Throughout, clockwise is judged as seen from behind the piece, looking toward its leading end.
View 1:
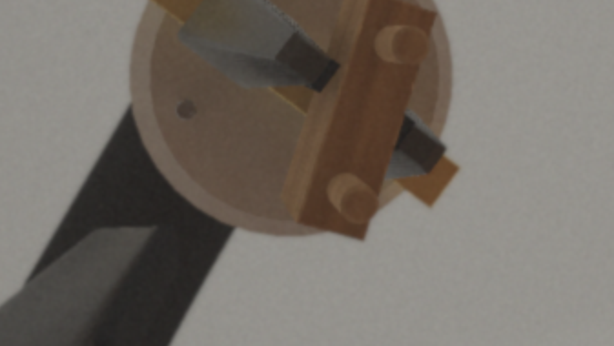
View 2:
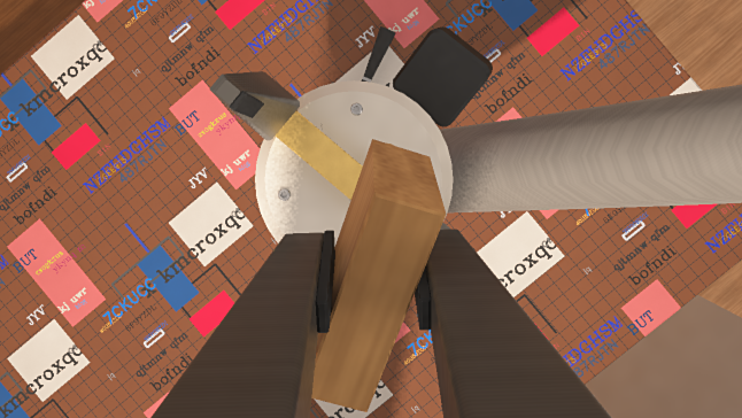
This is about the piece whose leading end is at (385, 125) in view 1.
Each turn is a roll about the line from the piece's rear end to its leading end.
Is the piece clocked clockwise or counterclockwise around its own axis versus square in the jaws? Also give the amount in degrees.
Clockwise, 19.6°

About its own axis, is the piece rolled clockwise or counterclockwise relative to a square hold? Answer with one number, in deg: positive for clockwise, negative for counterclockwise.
19.6
